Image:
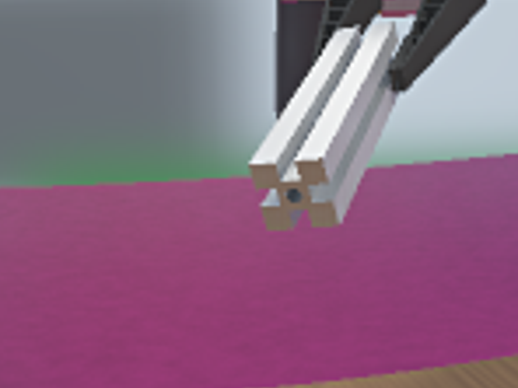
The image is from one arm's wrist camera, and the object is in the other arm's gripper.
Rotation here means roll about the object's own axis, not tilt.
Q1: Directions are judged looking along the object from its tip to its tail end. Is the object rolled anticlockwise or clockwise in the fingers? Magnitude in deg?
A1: Anticlockwise, 7°
